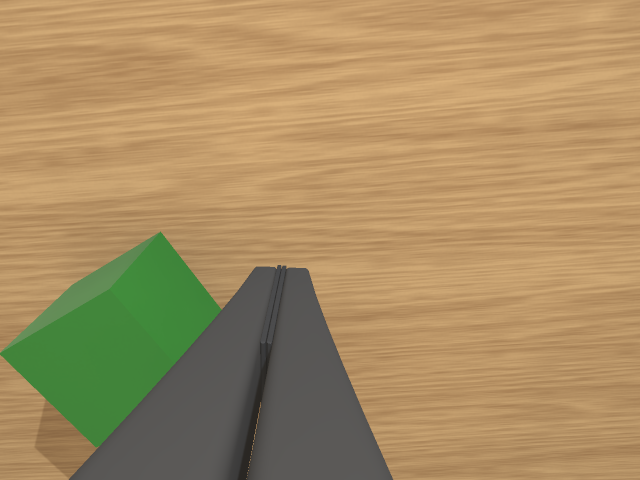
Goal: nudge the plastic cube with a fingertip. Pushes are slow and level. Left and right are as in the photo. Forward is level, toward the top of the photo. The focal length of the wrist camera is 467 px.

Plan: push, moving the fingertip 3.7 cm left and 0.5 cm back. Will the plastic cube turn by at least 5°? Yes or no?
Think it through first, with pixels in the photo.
The push goes from [281, 290] to [149, 305].
In the photo, it goes mostly left.
The center of mass is at [129, 334].
The push's line passes above the center of mass.
Pushing left, above the center of mass, turns it counterclockwise.
Answer: Yes

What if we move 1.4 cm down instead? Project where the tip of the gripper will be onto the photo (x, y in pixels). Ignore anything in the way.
[286, 268]

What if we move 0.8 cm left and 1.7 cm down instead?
[262, 263]
